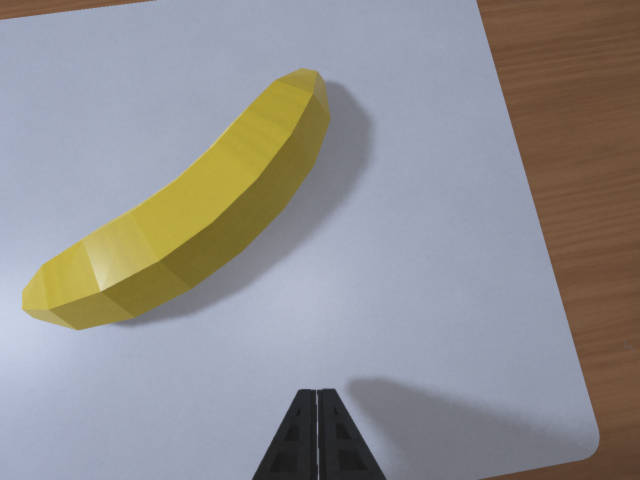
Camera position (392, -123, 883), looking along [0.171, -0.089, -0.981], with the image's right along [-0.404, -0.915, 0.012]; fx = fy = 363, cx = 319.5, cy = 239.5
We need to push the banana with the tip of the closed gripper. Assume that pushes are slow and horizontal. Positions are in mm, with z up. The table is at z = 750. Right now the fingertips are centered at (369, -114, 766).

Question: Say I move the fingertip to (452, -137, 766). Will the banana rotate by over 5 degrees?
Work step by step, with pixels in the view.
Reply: The push goes from (316, 395) to (283, 135).
In the view, it goes mostly up.
The center of mass is at (200, 205).
The push's line passes right of the center of mass.
Pushing up, right of the center of mass, turns it counterclockwise.
Answer: Yes

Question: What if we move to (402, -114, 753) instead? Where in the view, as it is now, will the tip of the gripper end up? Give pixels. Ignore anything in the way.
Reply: (279, 297)
